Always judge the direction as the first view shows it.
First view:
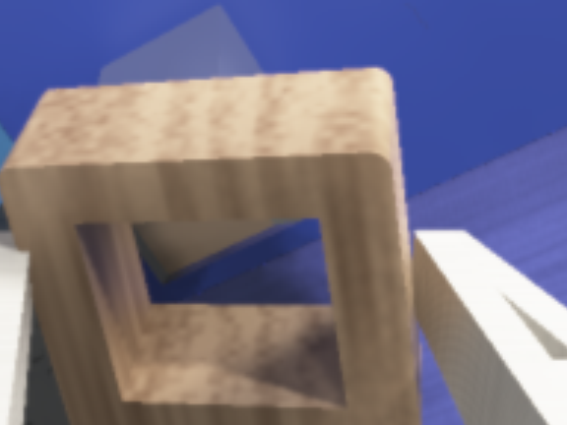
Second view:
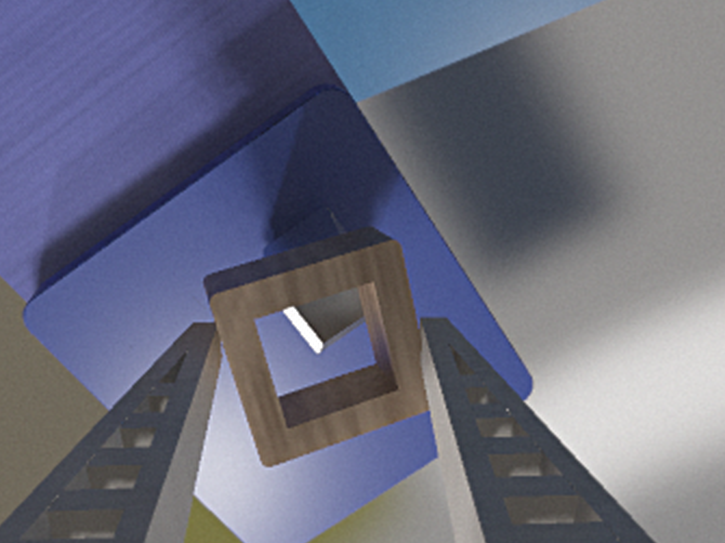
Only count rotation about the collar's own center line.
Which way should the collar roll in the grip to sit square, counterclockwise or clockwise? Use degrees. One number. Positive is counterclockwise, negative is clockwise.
-13
